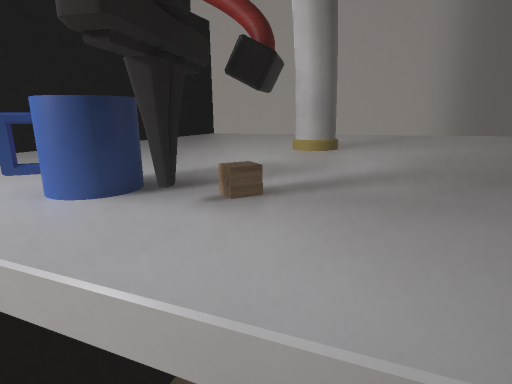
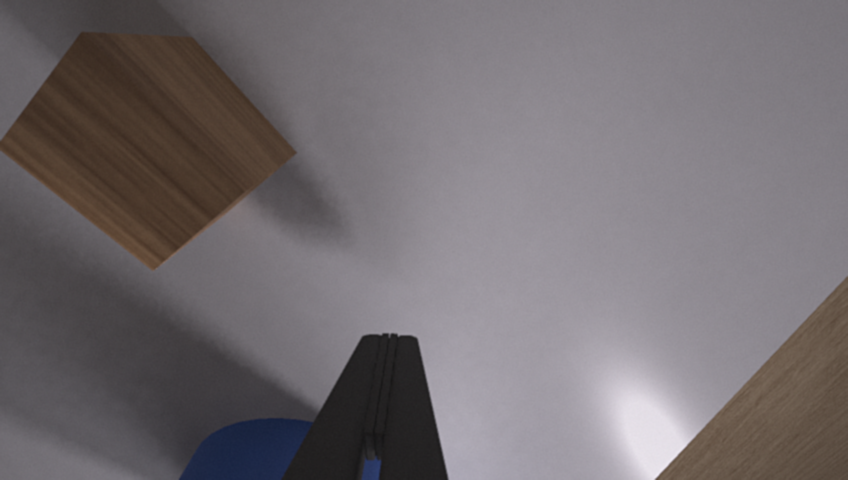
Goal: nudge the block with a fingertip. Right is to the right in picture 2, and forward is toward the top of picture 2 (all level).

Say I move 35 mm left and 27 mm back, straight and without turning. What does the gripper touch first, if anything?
Nothing
